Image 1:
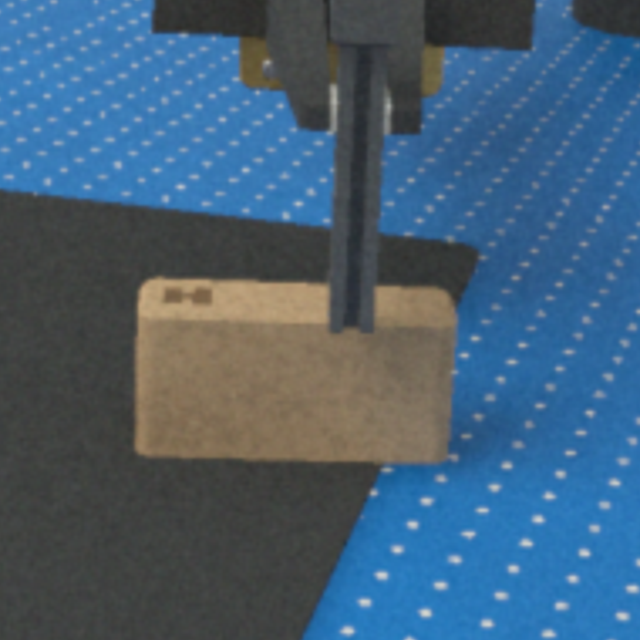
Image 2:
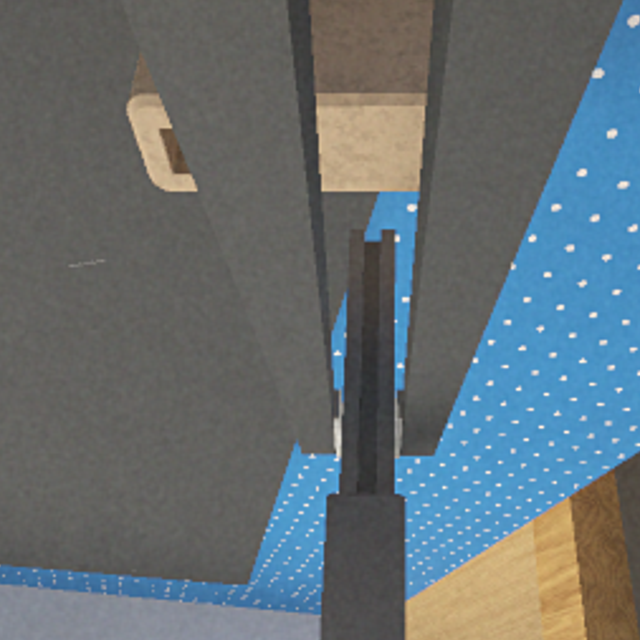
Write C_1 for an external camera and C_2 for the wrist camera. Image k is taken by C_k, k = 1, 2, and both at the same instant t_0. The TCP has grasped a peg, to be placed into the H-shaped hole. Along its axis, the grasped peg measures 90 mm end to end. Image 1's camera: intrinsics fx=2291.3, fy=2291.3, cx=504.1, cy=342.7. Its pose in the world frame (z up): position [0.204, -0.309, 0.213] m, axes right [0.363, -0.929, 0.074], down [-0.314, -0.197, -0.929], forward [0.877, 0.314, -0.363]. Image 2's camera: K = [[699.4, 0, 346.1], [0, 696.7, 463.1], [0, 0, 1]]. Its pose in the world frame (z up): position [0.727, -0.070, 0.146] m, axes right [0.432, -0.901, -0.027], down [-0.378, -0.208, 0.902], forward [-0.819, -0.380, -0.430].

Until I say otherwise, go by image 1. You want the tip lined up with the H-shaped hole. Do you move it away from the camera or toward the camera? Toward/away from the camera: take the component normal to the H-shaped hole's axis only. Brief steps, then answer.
Image 1: tip at (350, 326), H-shaped hole at (188, 295)
Image 2: tip at (372, 243), H-shaped hole at (193, 153)
Let g be the gap along the axis, d the offset away from image 1's camera, and s the offset to the right in image 1
s ≈ 35.3 mm
In image 1 it looks -5.7 mm out along the axis: 0.94 g + 0.35 d - 0.01 s = -5.7
In image 2 it looks 7.9 mm out along the axis: 0.67 g - 0.7 d - 0.24 s = 7.9
Solving: g = 2.2 mm, d = -21.3 mm
Final answer: Away
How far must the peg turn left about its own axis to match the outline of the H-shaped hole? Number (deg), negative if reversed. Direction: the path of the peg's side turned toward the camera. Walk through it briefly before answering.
Across its tip, its midline runs from (330, 325) to (370, 326)
Matched to the H-shaped hole, that would run from (330, 325) to (370, 326)
So it's rolled about 0°
Final answer: 0
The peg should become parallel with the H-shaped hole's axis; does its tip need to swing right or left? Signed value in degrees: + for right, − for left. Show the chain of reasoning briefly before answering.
Tip at (350, 326)
50 mm back along its center line: (360, 98)
If it were straight, that would be at (362, 99)
The difference has a component of 1.7 px left
At about 4.87 px/mm, that's 1.7 / 4.87 = 0.3 mm
Its back end leans asin(0.3 / 50) = 0° that way
Final answer: 0
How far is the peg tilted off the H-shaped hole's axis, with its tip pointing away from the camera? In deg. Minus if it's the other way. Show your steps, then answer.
If it were straight, the peg would be seen about 69° from end-on
It's seen about 70° from end-on
Its back end leans 70 - 69 = 1° away from the camera, so its tip points toward the camera
Final answer: -1
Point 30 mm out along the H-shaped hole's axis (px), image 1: (191, 165)
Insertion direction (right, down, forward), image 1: [-0.07, 0.93, 0.36]
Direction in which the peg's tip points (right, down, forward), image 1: [-0.07, 0.93, 0.35]
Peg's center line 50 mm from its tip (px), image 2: (367, 445)
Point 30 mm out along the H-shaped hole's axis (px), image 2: (172, 274)
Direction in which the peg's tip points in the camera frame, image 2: [0.03, -0.90, 0.44]
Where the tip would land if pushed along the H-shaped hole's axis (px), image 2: (372, 235)
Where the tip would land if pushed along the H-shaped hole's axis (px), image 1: (349, 336)
